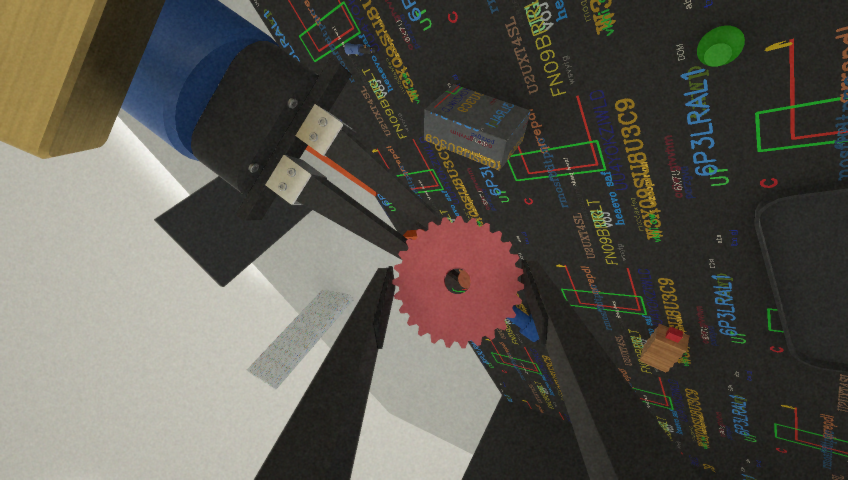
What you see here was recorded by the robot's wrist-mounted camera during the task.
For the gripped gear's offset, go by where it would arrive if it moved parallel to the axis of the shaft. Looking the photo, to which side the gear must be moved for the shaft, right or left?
Right

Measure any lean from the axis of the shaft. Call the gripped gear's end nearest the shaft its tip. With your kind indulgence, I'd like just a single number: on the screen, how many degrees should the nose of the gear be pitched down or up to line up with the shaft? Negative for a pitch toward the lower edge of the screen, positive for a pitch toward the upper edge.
+10°

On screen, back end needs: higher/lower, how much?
Lower, 10°

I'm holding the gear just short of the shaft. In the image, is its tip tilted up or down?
Down

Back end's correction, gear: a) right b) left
b

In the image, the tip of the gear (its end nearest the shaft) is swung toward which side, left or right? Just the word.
left

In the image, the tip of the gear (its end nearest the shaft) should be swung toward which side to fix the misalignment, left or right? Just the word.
right

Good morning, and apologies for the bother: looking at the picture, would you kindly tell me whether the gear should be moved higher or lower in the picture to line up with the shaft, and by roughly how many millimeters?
Lower, by 1.0 mm
